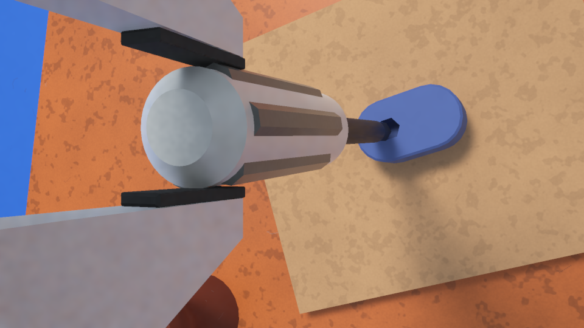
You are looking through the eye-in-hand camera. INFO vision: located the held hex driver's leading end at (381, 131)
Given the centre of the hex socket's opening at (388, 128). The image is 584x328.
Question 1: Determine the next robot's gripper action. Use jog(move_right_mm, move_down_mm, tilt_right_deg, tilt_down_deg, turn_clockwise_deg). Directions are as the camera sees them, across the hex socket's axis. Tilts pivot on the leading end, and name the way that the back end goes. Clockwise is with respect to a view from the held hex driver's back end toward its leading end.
jog(2.2, -0.9, -1, -4, -17)
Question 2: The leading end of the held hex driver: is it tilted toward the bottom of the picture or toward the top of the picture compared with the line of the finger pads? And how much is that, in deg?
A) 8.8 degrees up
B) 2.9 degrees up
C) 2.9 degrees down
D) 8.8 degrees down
B
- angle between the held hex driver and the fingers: 3.5 degrees
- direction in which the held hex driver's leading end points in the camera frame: [0.36, -0.05, 0.93]
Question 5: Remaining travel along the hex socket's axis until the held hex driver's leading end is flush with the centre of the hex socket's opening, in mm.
Hard to tell from nearly end-on: roughly 0 to 6 mm. A look from the side would help.
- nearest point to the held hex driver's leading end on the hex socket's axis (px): (388, 128)
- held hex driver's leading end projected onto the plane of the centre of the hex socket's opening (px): (381, 131)
